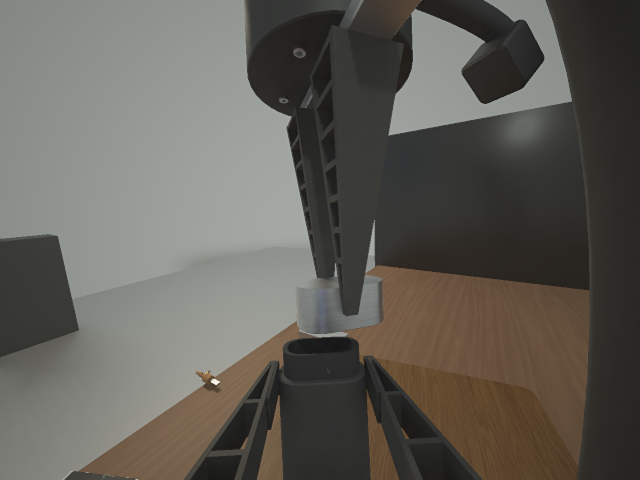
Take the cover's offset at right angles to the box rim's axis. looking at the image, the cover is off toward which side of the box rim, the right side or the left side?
the right side

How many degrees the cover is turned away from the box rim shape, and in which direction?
18° counterclockwise
